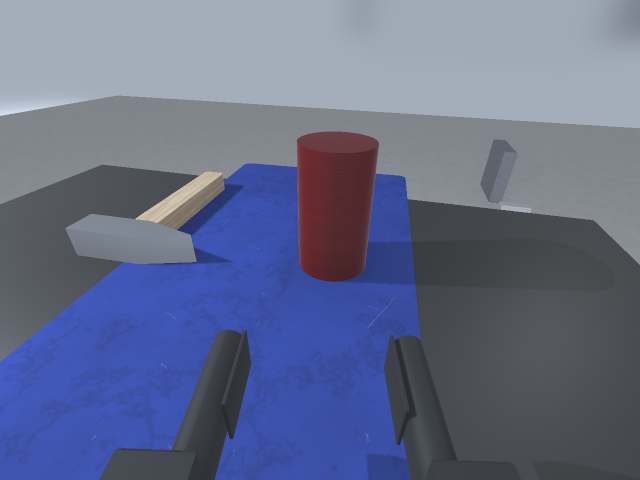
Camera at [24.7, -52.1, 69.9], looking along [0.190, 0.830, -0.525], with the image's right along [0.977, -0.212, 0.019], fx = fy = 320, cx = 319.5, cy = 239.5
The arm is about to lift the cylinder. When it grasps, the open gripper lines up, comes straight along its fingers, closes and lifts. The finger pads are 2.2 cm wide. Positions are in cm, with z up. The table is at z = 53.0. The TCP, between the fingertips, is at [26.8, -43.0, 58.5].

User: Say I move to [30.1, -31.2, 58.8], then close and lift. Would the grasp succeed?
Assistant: No
